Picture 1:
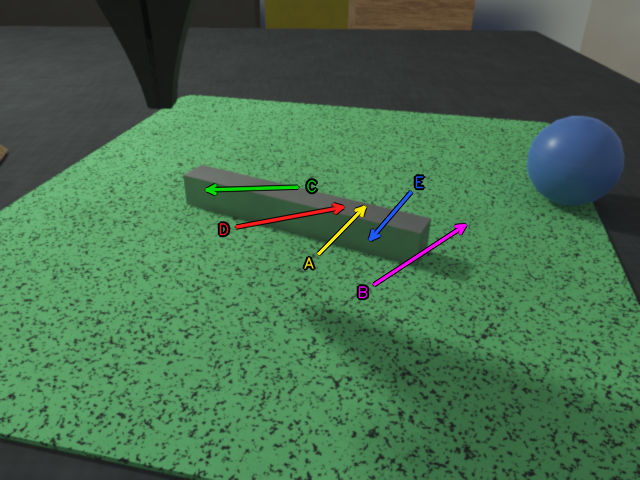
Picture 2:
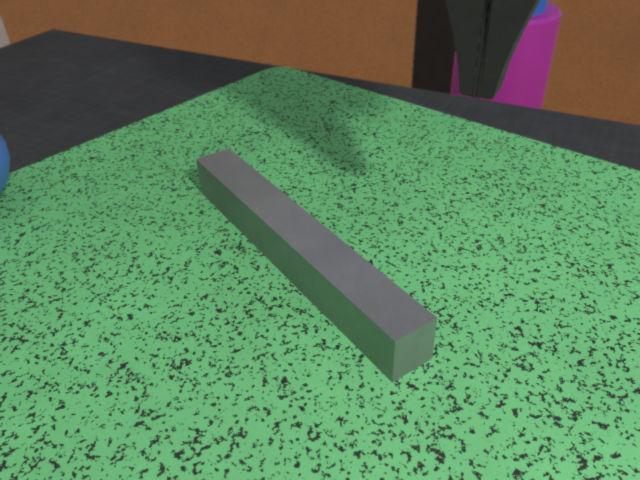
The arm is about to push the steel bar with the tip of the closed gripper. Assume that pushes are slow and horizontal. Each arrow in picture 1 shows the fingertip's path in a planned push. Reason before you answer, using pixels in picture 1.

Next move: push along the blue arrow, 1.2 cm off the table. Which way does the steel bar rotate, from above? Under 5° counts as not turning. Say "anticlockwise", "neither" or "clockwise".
Center of mass: [298, 210]
Path: [410, 192] to [370, 239]
Looking along the push, its line passes 5.4 cm left of the center of mass.
Pushing on the left turns it clockwise.
Answer: clockwise
